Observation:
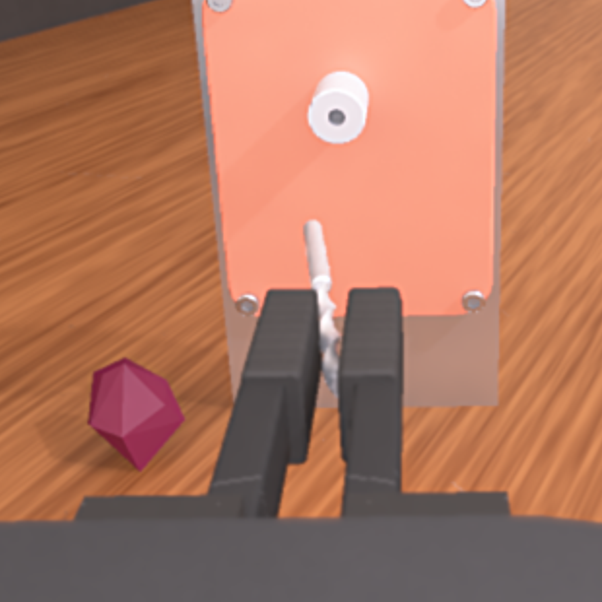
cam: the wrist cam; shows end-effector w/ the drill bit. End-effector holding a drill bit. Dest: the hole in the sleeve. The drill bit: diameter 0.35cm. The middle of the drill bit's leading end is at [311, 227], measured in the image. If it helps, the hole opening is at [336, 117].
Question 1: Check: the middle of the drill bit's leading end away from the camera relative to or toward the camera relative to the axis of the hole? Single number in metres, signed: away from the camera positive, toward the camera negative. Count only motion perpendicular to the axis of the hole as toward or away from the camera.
0.0020

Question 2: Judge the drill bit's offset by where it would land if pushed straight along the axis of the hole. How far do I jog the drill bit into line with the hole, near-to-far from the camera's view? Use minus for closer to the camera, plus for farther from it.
-2.0 mm

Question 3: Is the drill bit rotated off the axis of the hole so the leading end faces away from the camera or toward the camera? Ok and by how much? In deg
Away, 3 deg

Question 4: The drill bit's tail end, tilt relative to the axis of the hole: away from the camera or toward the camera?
Toward

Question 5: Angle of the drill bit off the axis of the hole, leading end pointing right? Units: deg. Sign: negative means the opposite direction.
-9

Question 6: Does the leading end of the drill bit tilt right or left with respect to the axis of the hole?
Left
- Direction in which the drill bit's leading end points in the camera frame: [-0.16, -0.34, 0.93]
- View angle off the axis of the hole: 19 deg
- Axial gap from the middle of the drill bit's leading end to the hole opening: 0.0599 m
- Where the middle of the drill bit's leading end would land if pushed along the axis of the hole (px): [336, 125]
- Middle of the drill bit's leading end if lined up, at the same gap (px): [311, 218]
